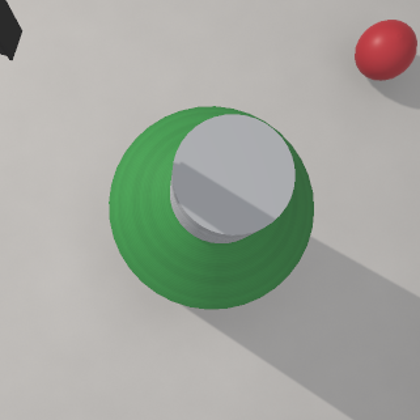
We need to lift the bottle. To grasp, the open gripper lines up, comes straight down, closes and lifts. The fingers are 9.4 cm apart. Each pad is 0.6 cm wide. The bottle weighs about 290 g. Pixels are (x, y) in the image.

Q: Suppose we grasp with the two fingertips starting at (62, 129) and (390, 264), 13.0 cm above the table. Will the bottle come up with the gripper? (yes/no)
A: yes
